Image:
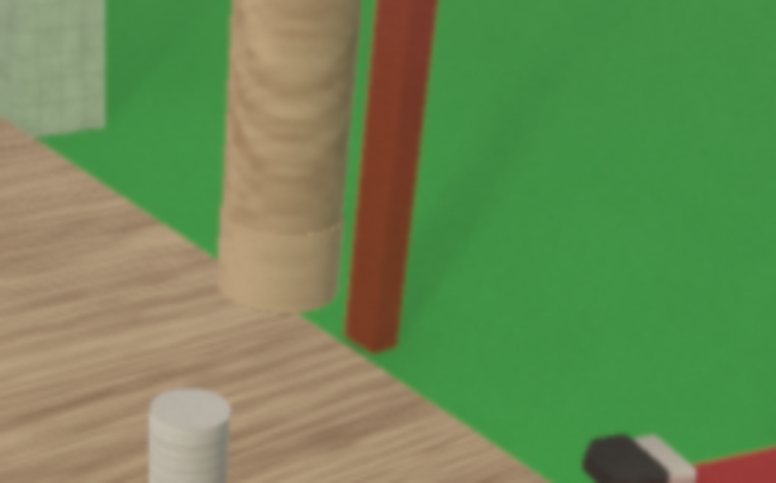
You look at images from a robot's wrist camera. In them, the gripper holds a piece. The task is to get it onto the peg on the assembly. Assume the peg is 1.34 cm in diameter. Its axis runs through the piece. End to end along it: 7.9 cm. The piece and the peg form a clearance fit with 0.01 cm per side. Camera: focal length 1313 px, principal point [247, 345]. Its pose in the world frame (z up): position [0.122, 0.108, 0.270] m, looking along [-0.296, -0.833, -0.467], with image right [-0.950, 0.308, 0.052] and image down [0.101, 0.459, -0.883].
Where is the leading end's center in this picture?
[277, 287]
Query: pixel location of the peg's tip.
[190, 408]
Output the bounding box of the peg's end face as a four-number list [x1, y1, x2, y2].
[150, 388, 230, 429]
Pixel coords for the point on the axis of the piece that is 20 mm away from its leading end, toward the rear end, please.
[286, 168]
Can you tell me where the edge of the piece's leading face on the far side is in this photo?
[277, 263]
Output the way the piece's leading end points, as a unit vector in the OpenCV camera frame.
[-0.05, 0.88, 0.47]
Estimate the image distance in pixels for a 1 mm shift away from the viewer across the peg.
3.1
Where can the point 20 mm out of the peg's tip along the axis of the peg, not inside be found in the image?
[194, 300]
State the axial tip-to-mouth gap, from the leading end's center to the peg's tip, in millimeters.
23
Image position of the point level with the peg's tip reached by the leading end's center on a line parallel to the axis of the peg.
[268, 415]
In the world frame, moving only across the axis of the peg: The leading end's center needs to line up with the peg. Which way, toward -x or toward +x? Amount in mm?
12 mm +x
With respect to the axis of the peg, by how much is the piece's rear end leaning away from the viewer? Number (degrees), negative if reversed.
0
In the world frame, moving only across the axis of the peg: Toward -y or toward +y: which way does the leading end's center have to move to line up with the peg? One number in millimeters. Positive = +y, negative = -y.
-5
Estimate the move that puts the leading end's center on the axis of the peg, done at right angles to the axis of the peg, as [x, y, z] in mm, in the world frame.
[12.1, -5.1, 0.0]
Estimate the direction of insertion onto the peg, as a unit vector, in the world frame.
[0.00, 0.00, -1.00]
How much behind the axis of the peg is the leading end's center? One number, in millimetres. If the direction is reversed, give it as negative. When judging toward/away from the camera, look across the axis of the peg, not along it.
-1
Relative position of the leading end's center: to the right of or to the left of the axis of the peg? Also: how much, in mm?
13 mm right
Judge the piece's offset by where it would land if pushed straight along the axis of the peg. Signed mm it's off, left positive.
-13 mm
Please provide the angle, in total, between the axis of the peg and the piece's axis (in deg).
0
